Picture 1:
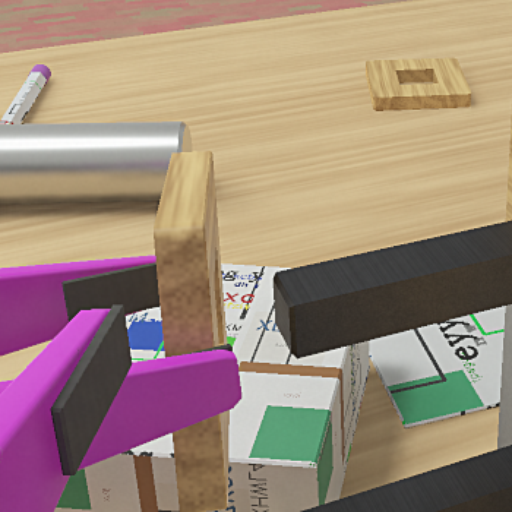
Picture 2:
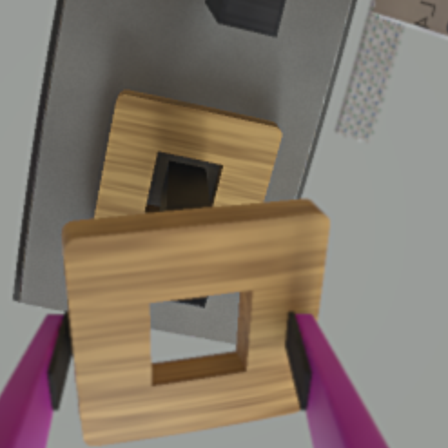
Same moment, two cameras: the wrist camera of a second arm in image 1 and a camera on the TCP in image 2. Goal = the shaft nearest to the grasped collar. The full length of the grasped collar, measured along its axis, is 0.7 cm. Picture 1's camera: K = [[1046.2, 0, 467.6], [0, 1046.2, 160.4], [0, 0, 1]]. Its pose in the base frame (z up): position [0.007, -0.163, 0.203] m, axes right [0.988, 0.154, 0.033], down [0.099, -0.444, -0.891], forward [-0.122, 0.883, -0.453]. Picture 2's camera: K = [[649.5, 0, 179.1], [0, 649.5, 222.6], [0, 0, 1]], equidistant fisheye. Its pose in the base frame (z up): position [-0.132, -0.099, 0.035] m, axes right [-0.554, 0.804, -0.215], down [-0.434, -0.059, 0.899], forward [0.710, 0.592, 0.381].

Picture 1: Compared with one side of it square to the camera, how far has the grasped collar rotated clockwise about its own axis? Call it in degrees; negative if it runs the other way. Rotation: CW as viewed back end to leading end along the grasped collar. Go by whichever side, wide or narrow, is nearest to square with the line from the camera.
22
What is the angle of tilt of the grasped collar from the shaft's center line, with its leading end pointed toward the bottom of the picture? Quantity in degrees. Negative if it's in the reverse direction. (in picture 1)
8
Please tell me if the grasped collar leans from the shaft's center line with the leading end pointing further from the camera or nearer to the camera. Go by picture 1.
Nearer
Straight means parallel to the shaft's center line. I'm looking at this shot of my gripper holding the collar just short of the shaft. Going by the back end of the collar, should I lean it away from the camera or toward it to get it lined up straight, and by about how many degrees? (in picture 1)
Toward the camera, 11°
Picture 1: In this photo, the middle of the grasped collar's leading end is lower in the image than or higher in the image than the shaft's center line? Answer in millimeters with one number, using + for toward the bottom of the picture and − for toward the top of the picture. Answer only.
-3
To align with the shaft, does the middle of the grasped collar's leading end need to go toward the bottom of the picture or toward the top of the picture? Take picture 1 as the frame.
Down
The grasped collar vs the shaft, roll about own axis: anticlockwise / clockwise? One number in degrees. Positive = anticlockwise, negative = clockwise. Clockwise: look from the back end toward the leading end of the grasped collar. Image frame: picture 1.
12
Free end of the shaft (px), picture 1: (281, 316)
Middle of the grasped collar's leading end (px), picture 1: (219, 314)
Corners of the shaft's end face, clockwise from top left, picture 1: (272, 279), (288, 308), (291, 353), (275, 323)
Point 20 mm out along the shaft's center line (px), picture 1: (163, 343)
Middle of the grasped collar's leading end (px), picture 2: (191, 318)
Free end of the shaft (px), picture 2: (184, 283)
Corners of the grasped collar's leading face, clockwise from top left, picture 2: (60, 221), (315, 196), (292, 390), (80, 424)
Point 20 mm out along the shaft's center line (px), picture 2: (185, 336)
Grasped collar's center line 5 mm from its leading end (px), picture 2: (198, 333)
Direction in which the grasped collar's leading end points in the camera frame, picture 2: [-0.23, -0.43, 0.87]
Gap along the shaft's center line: 10 mm
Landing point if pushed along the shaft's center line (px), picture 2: (190, 292)
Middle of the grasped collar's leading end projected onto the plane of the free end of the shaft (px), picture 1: (278, 301)
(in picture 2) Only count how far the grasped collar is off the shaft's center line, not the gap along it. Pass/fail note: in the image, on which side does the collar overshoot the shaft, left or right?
Right
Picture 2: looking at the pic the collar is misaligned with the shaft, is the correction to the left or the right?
to the left
